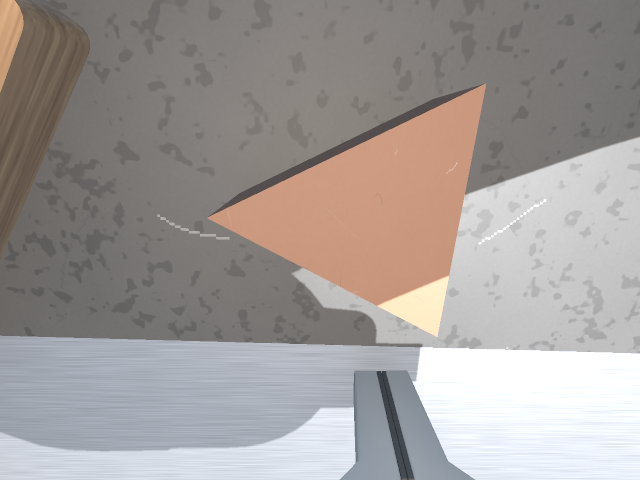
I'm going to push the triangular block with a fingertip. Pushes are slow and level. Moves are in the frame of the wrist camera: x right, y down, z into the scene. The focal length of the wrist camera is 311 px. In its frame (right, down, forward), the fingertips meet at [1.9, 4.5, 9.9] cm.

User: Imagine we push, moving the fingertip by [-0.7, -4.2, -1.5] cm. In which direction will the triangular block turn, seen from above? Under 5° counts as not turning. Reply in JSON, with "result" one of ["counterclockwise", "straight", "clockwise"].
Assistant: {"result": "counterclockwise"}

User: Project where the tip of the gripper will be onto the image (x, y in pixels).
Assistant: [365, 250]
